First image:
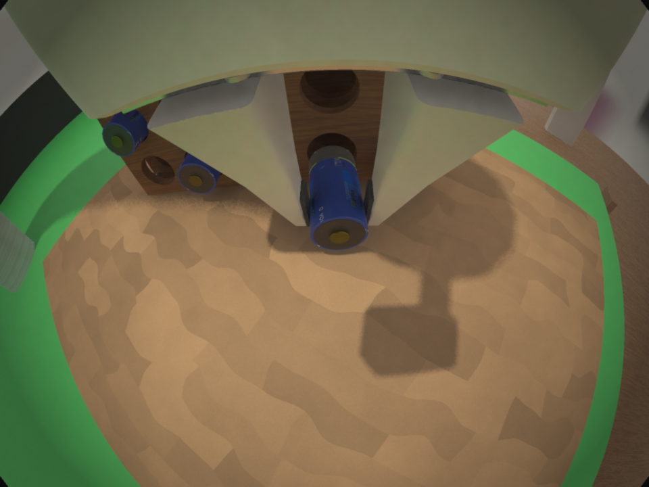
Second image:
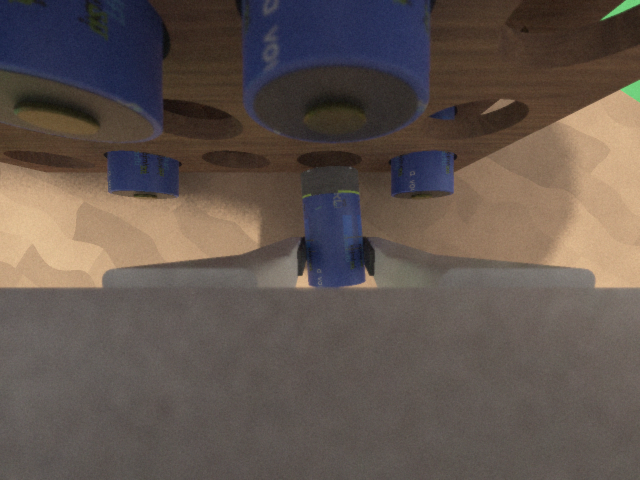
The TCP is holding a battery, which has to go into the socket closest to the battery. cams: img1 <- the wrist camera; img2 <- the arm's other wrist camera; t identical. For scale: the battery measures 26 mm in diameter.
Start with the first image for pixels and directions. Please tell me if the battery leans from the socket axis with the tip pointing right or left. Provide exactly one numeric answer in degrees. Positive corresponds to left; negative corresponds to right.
4
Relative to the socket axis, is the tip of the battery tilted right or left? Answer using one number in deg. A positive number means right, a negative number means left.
-4
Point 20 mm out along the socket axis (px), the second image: (329, 206)
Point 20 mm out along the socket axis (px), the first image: (331, 176)
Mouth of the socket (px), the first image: (331, 153)
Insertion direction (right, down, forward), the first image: [0.02, -0.85, 0.53]
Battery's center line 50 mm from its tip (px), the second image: (337, 282)
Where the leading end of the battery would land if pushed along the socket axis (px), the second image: (328, 163)
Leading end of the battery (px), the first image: (331, 163)
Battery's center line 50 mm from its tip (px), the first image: (339, 235)
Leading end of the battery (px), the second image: (328, 172)
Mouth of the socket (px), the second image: (329, 160)
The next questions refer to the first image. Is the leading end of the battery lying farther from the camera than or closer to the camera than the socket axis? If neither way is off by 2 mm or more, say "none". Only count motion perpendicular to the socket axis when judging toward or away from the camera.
Farther
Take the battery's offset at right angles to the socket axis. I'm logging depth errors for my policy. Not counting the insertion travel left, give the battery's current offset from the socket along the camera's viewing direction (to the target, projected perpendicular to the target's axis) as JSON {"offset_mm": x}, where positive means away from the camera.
{"offset_mm": 4.0}
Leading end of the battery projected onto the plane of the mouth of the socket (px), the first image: (331, 158)
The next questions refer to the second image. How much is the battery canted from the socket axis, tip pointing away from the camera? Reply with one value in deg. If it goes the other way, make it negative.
1
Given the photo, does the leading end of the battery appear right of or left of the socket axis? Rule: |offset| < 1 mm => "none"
none
